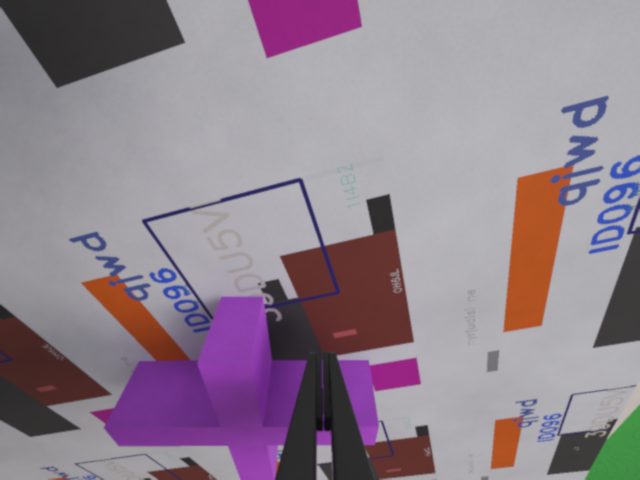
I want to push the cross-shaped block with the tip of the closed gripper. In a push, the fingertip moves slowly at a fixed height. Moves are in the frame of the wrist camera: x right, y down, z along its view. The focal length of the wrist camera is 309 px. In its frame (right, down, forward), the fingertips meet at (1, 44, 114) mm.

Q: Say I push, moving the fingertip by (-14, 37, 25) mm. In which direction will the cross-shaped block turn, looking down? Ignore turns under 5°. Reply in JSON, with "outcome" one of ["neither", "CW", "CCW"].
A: {"outcome": "CW"}
